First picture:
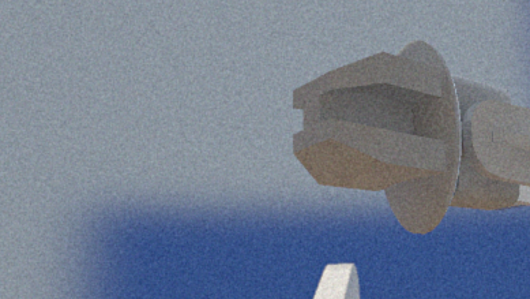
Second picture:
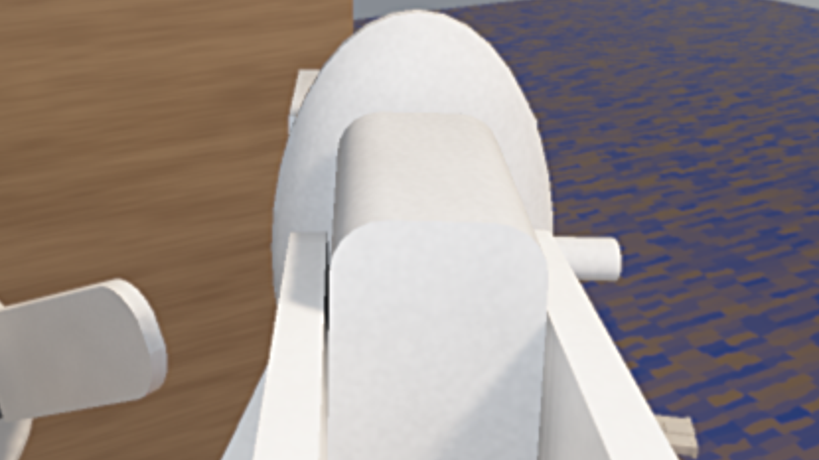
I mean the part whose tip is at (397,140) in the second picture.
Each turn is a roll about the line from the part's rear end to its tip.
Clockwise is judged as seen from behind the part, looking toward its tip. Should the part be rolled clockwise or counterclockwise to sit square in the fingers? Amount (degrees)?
counterclockwise, 1.7°

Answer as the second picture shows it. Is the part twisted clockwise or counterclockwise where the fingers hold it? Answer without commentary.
clockwise
